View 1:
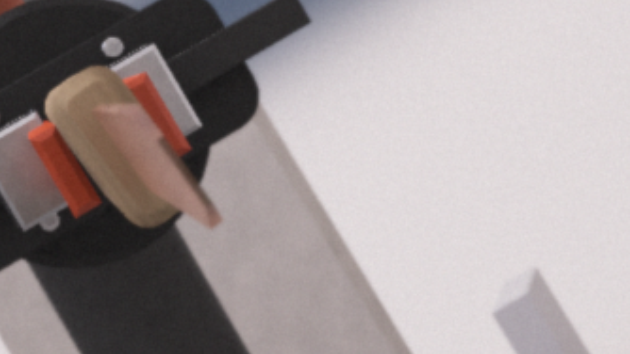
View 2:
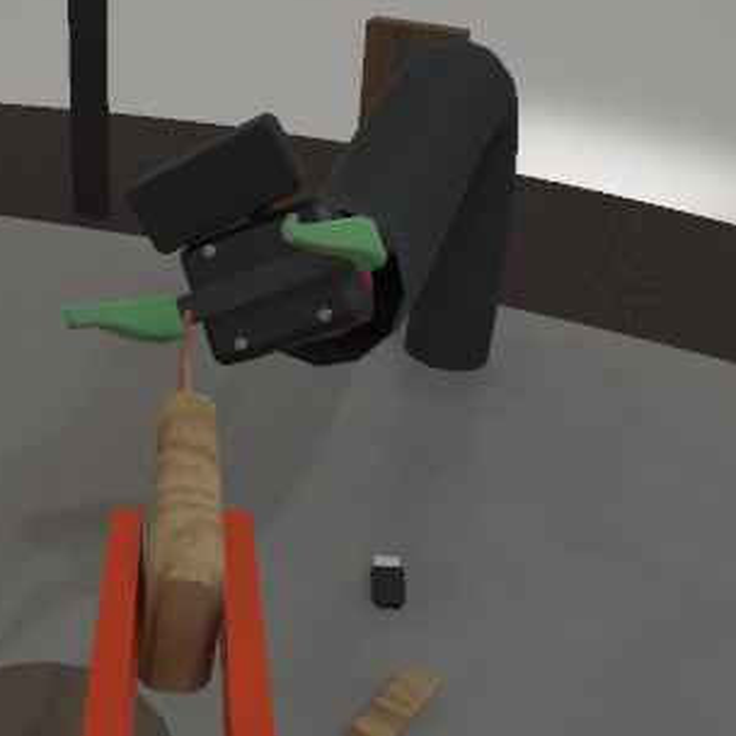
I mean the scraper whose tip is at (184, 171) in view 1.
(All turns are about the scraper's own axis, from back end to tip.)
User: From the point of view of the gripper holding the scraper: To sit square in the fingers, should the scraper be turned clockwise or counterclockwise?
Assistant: Counterclockwise
